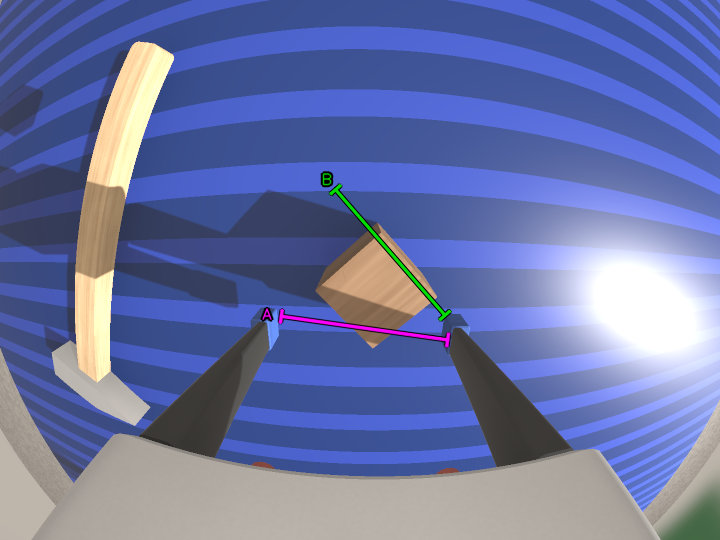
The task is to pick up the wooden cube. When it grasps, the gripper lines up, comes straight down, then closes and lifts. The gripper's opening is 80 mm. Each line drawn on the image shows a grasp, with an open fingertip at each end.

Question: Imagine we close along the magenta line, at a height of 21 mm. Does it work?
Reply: No
